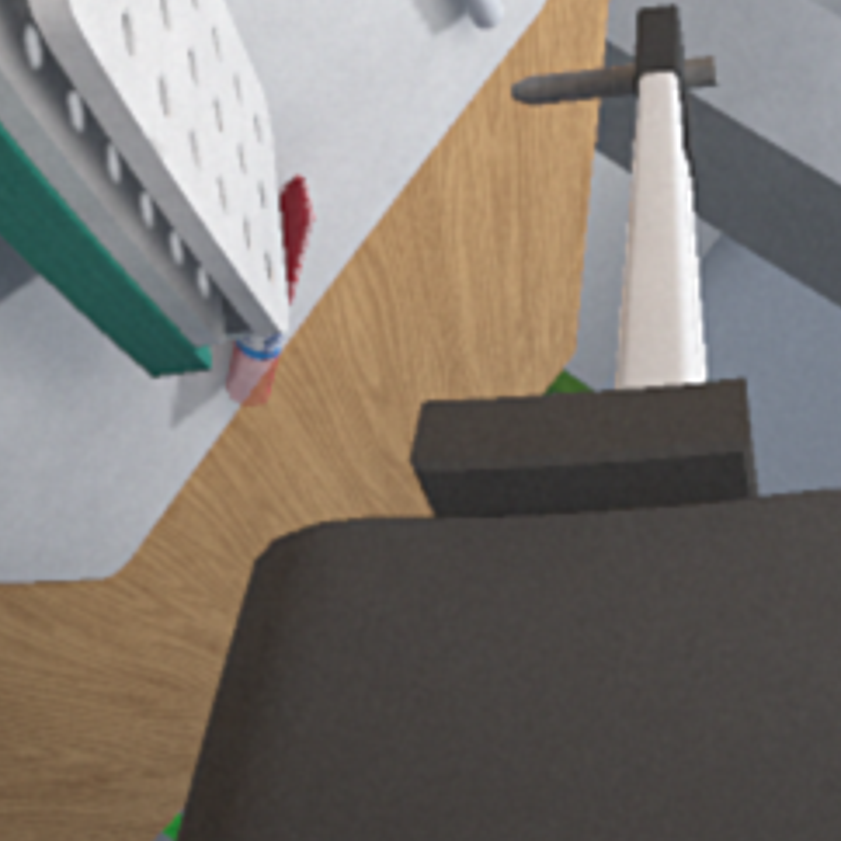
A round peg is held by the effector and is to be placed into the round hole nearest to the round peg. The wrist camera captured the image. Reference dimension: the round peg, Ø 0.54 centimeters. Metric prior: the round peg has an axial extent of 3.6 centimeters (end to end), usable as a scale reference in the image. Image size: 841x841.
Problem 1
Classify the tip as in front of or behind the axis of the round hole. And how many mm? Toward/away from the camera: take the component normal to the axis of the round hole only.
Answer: Hard to tell from this view: somewhere between 2.0 mm in front and 10.0 mm behind. A closer look or another angle would help.
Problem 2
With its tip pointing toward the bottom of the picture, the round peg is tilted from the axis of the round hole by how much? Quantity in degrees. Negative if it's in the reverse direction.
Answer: -4
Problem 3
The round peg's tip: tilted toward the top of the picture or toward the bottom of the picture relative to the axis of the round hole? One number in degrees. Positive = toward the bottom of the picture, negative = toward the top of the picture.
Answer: -4
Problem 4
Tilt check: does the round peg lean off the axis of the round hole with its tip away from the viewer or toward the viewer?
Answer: away
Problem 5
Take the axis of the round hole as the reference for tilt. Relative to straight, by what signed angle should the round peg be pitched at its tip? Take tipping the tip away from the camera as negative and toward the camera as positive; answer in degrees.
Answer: +14°
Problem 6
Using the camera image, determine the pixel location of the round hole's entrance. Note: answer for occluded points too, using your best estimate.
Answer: (196, 149)
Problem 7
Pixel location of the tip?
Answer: (512, 92)
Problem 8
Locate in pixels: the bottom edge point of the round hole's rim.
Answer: (200, 168)
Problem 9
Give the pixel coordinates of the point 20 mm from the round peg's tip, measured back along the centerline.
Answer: (624, 80)
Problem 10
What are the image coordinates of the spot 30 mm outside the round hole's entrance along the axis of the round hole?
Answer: (358, 120)
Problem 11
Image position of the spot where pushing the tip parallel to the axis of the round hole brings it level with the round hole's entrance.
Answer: (197, 148)
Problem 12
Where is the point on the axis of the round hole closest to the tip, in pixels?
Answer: (512, 93)
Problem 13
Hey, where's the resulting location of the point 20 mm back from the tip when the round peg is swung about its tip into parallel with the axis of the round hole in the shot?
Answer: (622, 72)
